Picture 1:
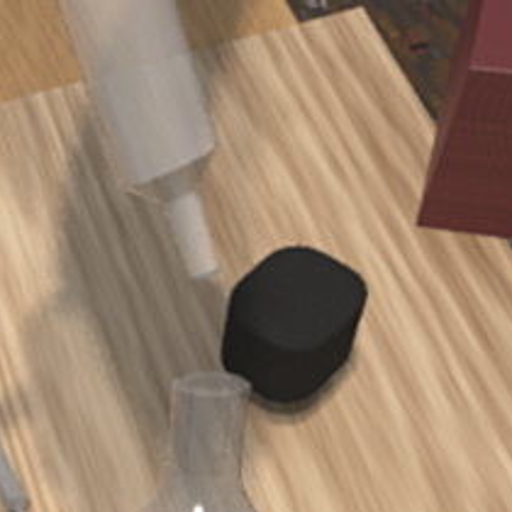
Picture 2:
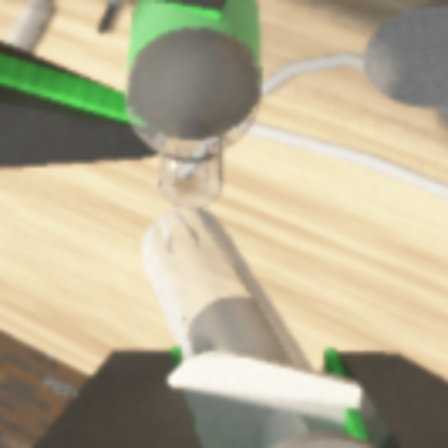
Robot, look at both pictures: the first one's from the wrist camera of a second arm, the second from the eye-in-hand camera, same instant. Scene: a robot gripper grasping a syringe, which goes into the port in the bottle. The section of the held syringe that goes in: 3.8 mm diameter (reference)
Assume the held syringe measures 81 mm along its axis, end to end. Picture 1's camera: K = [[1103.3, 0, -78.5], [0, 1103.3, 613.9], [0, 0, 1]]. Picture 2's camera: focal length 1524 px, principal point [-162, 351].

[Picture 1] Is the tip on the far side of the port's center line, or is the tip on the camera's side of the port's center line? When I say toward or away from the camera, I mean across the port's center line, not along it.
camera's side
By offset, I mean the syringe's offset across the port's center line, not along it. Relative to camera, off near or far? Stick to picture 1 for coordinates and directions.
Near
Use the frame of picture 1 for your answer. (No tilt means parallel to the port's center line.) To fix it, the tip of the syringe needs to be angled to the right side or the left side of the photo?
It needs to be angled to the left side.
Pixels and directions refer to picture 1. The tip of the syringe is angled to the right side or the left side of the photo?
It is angled to the right side.
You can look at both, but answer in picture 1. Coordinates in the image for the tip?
[205, 276]
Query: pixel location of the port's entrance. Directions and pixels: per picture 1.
[211, 381]
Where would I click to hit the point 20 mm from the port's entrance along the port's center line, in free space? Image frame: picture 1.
[229, 186]
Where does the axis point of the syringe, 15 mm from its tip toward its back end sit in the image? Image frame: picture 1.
[157, 130]
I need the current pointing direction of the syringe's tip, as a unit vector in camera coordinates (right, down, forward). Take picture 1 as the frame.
[0.41, 0.83, 0.38]
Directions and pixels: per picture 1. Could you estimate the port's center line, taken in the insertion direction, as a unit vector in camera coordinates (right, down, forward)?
[0.04, 0.88, 0.47]
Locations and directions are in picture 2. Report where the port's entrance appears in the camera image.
[190, 186]
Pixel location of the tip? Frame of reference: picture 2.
[172, 222]
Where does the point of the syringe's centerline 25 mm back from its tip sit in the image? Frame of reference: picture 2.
[204, 284]
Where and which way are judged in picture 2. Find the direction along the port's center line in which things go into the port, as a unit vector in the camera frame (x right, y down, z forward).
[0.18, -0.66, 0.73]
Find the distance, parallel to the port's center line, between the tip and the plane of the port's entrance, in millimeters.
11.8 mm
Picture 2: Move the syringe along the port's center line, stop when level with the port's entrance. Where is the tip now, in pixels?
[174, 167]
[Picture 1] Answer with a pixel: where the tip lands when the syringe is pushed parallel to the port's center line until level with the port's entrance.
[196, 389]
